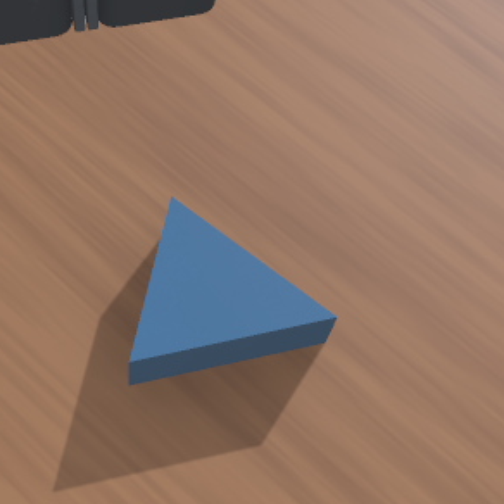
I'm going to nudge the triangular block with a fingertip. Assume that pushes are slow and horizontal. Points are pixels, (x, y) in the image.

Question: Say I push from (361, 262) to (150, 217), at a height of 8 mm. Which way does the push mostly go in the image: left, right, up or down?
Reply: left

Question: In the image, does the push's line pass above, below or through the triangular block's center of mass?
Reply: Above it

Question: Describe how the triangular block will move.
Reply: It slides, and turns counterclockwise by about 20° (seen from above).
